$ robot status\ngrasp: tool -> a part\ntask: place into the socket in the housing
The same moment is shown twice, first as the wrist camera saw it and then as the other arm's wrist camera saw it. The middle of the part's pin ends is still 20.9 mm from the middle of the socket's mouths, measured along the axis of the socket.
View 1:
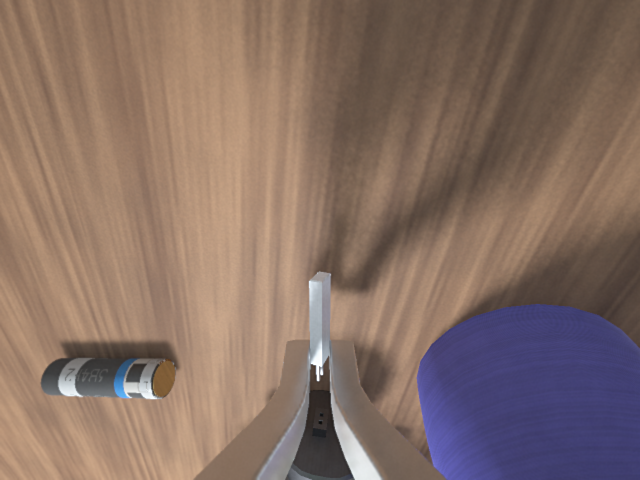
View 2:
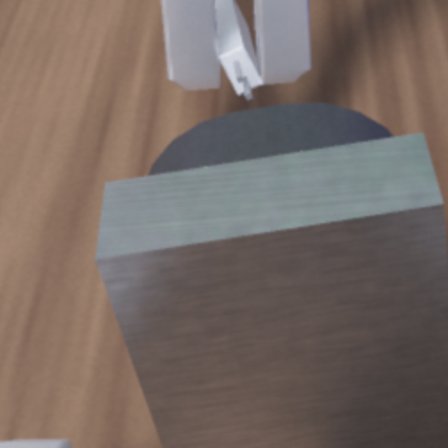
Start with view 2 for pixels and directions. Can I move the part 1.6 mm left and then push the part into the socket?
No. That move goes the wrong way. Swing the part's tail end 4° right and 12° towards the camera, pivoting on its tip. Turn it 15° counterclockwise, as seen from its tail end. Move the part 1.6 mm right. Then guide it straight in.
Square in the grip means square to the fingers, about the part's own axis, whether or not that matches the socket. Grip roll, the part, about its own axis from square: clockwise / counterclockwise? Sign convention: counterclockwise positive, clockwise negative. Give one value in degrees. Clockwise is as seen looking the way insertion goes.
-22
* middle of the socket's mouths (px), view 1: x=321, y=418
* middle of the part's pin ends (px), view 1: x=320, y=376
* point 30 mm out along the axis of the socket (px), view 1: x=327, y=354
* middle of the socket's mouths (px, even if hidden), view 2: x=264, y=195
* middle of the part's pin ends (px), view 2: x=244, y=88
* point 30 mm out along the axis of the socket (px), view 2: x=254, y=52
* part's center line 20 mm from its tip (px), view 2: x=233, y=37
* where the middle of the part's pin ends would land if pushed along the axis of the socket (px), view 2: x=249, y=193
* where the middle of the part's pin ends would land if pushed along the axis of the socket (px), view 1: x=316, y=419
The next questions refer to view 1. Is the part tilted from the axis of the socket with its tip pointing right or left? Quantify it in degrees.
5° right
